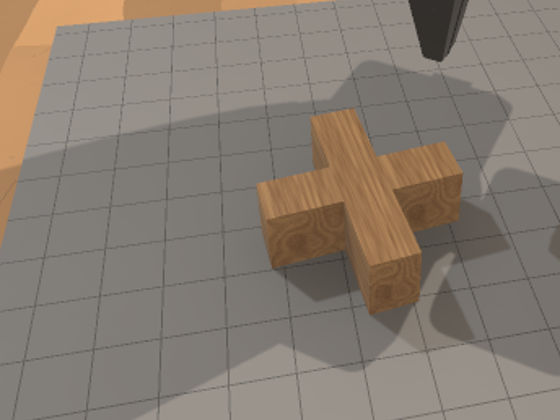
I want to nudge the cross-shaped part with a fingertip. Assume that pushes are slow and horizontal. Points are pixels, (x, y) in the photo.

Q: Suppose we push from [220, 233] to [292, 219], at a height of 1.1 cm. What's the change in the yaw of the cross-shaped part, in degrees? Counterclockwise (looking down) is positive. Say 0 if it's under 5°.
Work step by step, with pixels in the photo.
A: In the photo, it goes mostly right.
The center of mass is at [361, 202]. Projected to the push's height, it's at [361, 207].
The push's line passes through the center of mass.
Pushing right, through the center of mass, slides it with almost no turn.
Answer: 0
